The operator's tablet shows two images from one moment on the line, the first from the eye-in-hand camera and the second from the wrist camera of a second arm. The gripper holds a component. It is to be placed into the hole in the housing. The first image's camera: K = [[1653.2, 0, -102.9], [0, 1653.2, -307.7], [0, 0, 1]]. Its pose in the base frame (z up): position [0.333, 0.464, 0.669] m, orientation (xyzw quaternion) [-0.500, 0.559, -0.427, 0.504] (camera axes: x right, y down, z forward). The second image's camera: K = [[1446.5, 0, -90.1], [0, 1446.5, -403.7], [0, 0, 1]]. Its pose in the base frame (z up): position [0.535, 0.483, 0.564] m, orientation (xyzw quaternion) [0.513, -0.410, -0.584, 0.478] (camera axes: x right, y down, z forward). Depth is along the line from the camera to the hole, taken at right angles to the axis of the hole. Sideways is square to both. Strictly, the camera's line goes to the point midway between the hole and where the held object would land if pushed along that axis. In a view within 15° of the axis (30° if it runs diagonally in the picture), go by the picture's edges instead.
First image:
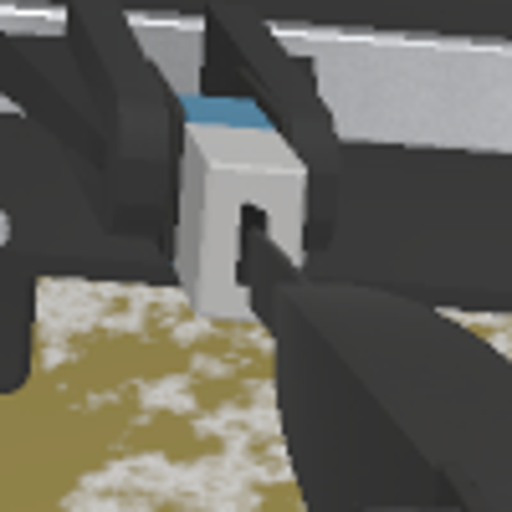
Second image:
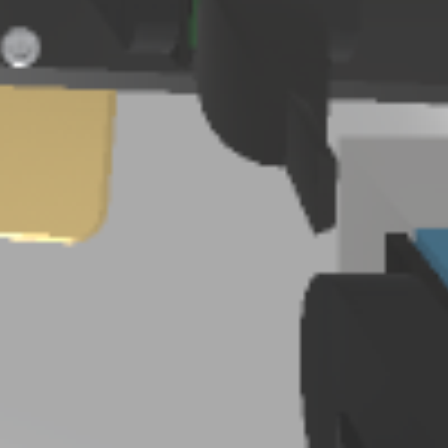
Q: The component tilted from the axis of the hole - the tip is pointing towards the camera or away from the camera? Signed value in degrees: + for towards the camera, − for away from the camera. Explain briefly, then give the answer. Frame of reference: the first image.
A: If it were straight, the component would be seen about 21° from end-on
It's seen about 25° from end-on
Its back end leans 25 - 21 = 4° away from the camera, so its tip points towards the camera
Final answer: 4
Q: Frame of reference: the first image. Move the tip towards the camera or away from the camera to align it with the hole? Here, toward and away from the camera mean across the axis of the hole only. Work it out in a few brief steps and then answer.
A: The first image: tip at (257, 265), hole at (252, 245)
The second image: tip at (326, 194), hole at (400, 235)
Let g be the gap along the axis, d the offset away from the first image's camera, and s the offset to the right in the first image
s ≈ -0.4 mm
In the first image it looks 1.3 mm out along the axis: 0.35 g + 0.94 d = 1.3
In the second image it looks 4.5 mm out along the axis: 0.49 g + 0.26 d - 0.83 s = 4.5
Solving: g = 9.7 mm, d = -2.2 mm
Final answer: away
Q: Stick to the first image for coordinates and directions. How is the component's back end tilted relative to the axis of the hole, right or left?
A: right
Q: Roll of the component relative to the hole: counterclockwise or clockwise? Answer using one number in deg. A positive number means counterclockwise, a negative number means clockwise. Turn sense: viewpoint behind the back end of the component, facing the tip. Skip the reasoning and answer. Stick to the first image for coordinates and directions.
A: 3
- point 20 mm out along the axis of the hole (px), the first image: (309, 344)
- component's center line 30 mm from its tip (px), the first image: (419, 459)
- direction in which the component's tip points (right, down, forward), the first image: [-0.07, 0.00, 1.00]
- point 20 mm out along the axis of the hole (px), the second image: (305, 115)
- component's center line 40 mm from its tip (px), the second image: (242, 18)
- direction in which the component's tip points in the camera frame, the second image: [-0.09, 0.00, -1.00]
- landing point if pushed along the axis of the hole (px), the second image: (374, 261)
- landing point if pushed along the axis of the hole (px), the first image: (233, 223)
